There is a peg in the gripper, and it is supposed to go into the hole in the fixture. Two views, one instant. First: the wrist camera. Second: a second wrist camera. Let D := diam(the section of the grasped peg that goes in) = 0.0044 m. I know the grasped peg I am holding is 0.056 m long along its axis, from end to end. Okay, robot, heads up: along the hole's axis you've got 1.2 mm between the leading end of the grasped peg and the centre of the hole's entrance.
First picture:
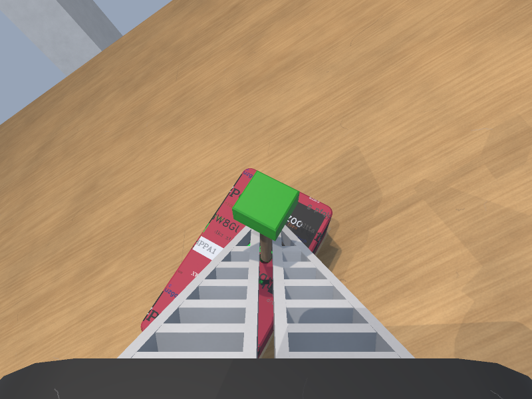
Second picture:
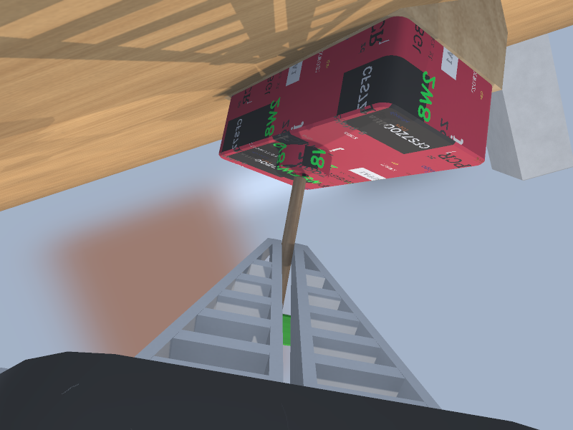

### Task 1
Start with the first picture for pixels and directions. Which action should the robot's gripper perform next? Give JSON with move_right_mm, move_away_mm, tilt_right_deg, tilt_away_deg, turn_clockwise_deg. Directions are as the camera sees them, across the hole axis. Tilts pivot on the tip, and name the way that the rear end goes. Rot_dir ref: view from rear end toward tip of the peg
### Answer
{"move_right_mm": -0.3, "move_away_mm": 0.0, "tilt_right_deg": 0, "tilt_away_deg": 0, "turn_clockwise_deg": 0}
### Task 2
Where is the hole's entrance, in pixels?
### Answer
(265,257)
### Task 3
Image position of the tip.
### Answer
(265,256)
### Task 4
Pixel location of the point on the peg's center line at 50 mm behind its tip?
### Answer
(266,207)
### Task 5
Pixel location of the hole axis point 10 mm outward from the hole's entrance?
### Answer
(265,249)
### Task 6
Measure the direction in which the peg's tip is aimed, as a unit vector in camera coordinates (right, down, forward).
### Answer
[0.00, 0.43, 0.90]
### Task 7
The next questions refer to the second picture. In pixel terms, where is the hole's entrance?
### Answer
(301,175)
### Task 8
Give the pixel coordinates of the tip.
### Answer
(300,178)
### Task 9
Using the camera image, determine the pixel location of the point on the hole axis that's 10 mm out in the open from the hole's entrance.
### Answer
(296,202)
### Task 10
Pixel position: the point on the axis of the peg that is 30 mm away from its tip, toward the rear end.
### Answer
(284,263)
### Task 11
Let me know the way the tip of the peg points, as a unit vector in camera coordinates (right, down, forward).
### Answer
[0.18, -0.96, 0.19]
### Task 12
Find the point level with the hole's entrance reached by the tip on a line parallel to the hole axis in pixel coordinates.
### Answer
(300,174)
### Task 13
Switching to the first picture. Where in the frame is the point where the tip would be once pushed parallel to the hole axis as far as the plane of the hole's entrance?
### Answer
(265,257)
